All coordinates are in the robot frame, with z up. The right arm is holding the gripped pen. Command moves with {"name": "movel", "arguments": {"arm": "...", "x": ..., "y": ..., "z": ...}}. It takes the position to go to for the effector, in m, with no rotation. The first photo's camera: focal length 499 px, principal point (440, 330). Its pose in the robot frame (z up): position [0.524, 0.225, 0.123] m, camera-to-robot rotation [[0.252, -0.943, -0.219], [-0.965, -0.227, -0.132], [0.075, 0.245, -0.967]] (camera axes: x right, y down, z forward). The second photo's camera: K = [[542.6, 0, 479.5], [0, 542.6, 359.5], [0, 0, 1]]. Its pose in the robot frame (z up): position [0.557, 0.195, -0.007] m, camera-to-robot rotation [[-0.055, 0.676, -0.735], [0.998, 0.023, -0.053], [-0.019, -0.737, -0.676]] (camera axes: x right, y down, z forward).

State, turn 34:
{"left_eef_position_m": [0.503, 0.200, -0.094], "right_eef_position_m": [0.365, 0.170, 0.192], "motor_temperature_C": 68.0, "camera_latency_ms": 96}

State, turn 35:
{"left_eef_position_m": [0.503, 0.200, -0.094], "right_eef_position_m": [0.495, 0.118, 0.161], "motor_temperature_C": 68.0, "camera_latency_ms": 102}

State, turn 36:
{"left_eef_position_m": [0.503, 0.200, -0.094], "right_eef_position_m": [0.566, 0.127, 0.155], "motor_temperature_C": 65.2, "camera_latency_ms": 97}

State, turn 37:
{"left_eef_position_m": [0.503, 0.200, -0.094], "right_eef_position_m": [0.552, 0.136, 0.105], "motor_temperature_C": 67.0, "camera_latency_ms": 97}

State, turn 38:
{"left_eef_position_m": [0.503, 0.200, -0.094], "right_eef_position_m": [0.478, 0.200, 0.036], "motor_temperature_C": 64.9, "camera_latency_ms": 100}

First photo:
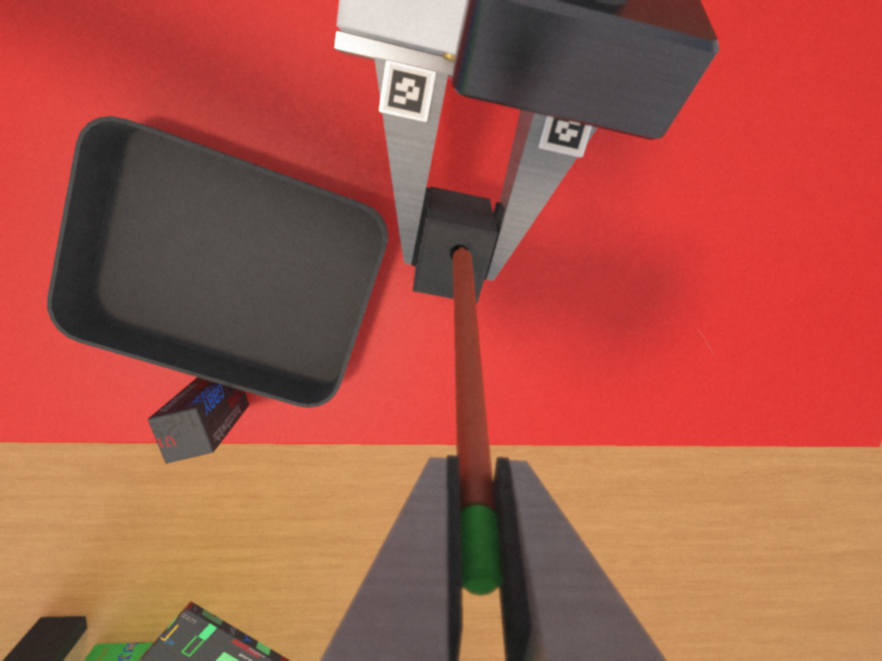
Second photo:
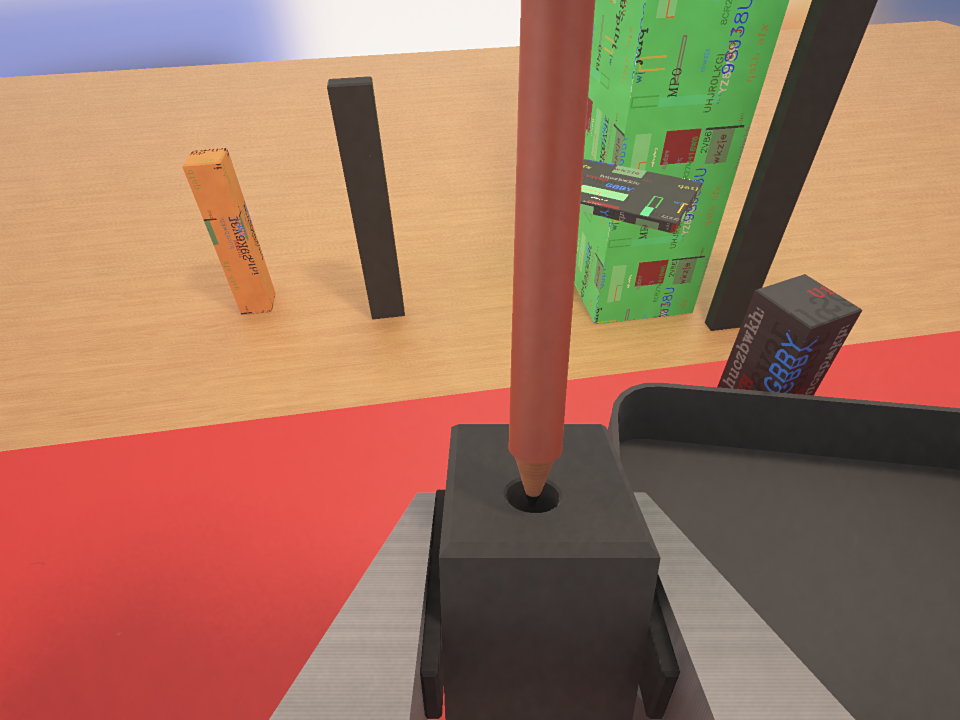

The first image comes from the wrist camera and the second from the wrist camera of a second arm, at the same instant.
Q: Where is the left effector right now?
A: [0.503, 0.200, -0.094]

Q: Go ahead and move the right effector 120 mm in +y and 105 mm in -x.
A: {"name": "movel", "arguments": {"arm": "right", "x": 0.373, "y": 0.320, "z": 0.036}}

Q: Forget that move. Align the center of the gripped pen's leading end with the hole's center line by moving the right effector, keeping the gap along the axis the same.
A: {"name": "movel", "arguments": {"arm": "right", "x": 0.475, "y": 0.200, "z": 0.035}}
